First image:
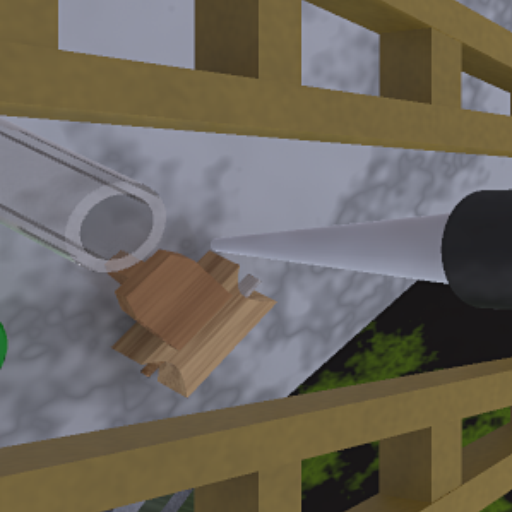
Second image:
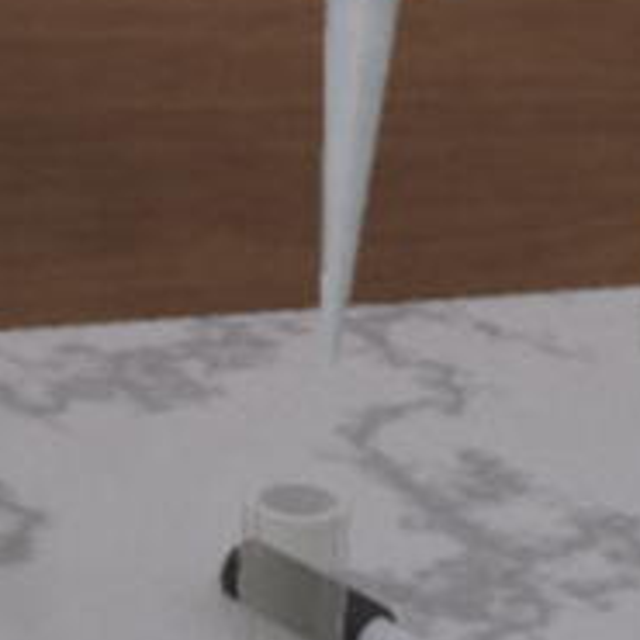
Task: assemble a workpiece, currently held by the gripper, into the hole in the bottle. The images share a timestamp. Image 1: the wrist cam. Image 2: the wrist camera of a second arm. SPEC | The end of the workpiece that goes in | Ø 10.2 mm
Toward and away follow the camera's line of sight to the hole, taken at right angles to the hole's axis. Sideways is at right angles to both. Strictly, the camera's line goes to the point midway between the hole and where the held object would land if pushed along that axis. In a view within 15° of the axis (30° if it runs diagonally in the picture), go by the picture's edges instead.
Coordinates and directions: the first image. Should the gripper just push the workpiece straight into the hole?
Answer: Not yet. Tilt the workpiece's rear end 15 degrees down in the image and 12 degrees away from the camera, pivoting on its tip. Shift the workpiece 4 mm down in the image. Then guide it straight in.
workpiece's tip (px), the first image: [216, 244]
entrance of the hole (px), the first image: [117, 227]
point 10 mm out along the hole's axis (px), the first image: [159, 248]
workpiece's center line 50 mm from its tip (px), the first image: [465, 248]
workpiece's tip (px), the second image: [328, 367]
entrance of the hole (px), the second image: [297, 499]
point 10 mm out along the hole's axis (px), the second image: [302, 433]
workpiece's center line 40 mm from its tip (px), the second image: [355, 71]
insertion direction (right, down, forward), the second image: [-0.09, 0.89, 0.44]
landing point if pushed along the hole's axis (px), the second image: [319, 492]
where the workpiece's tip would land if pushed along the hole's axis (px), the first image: [136, 205]
